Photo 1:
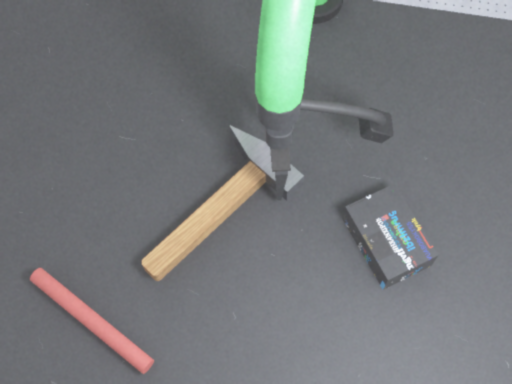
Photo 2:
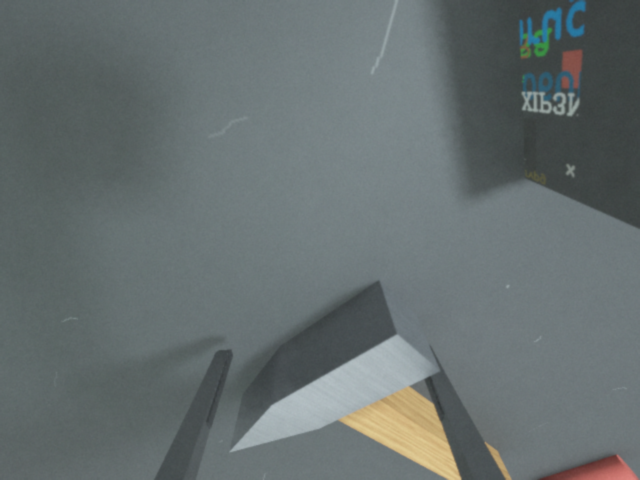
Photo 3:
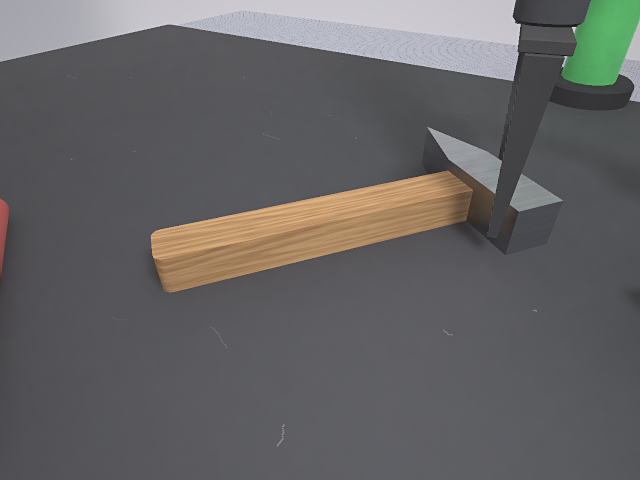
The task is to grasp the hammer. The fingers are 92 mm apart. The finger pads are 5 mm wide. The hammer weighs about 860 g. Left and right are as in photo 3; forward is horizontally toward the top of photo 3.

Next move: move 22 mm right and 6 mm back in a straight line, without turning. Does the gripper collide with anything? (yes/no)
yes
